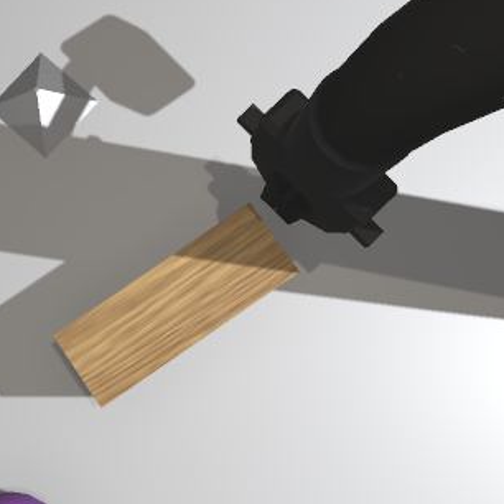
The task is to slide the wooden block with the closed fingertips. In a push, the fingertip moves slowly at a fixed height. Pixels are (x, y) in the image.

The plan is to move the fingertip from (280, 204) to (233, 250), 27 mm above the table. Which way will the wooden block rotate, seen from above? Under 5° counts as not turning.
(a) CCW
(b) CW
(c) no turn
c
